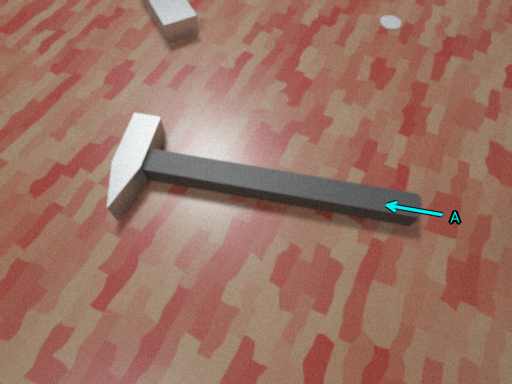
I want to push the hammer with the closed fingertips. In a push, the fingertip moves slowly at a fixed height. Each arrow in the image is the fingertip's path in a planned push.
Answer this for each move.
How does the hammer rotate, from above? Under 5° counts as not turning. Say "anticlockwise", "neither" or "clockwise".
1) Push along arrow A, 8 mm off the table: neither
